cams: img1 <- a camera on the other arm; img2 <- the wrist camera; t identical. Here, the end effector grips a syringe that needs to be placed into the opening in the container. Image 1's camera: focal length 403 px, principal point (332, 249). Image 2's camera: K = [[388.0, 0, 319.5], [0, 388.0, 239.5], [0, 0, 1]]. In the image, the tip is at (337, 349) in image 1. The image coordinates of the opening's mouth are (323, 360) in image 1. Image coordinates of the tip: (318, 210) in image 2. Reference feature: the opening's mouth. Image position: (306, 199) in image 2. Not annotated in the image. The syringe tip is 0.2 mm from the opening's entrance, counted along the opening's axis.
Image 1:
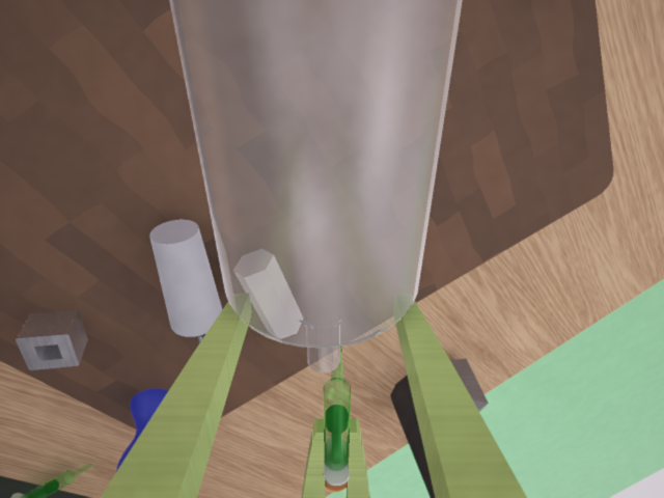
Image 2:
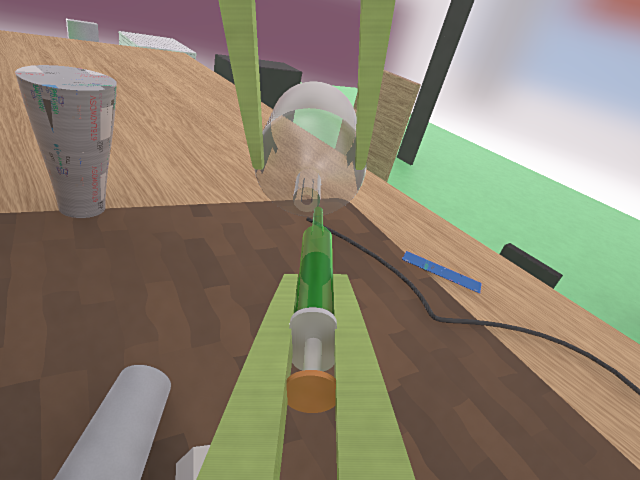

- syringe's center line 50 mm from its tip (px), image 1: (336, 431)
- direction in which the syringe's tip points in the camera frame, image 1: [0.00, -0.83, -0.56]
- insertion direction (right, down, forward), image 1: [0.00, -0.83, -0.56]
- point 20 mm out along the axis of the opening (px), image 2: (304, 223)
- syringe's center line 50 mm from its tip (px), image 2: (315, 285)
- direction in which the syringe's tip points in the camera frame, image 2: [0.01, -0.52, 0.85]
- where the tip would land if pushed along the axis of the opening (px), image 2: (318, 210)
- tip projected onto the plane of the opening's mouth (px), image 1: (337, 349)

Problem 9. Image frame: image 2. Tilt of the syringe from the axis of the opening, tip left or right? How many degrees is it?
0 degrees

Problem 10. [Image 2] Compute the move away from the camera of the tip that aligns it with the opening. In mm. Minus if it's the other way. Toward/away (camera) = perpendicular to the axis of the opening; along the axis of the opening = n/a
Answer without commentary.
-4.4

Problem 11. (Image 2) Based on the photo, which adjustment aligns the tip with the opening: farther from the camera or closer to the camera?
closer

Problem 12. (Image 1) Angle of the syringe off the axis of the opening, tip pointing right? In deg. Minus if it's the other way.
0
